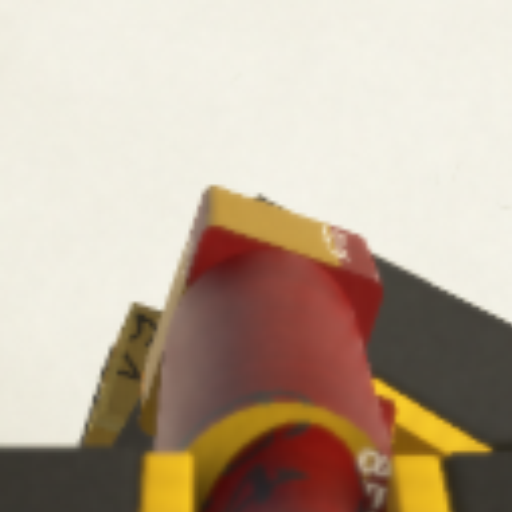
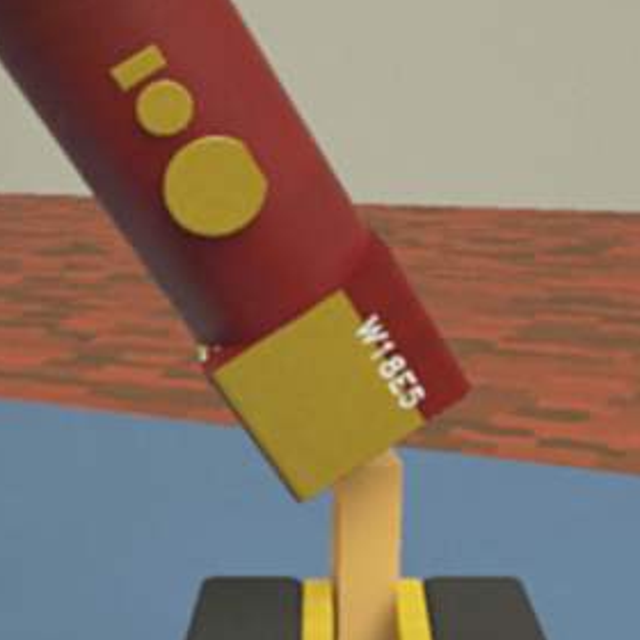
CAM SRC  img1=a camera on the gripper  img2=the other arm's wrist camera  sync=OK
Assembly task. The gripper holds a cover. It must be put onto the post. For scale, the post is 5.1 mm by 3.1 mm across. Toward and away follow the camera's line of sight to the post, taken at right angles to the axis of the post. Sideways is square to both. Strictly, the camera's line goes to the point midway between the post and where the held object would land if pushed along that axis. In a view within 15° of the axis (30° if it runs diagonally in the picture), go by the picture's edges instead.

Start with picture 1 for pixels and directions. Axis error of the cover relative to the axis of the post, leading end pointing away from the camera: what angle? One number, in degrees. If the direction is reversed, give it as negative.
29.5

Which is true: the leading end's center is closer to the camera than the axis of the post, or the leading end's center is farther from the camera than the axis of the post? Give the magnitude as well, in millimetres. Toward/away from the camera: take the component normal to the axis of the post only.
0.5 mm closer

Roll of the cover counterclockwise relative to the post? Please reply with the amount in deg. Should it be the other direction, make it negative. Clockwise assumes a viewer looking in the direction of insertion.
-0.1
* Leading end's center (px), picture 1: [256, 304]
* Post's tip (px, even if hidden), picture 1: [206, 293]
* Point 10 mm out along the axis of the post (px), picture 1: [225, 258]
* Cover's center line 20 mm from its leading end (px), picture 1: [264, 391]
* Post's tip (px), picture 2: [366, 457]
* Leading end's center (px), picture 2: [362, 406]
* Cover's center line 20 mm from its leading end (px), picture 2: [228, 199]
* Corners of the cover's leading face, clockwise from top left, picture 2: [263, 417], [416, 317], [477, 392], [299, 510]
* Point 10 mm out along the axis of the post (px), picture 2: [369, 343]
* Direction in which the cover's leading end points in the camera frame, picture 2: [0.48, 0.80, 0.35]
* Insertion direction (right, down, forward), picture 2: [-0.01, 0.97, 0.25]
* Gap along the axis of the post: 6.5 mm
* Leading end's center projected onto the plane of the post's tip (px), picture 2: [361, 482]
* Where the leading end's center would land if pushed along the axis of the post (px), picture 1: [243, 325]
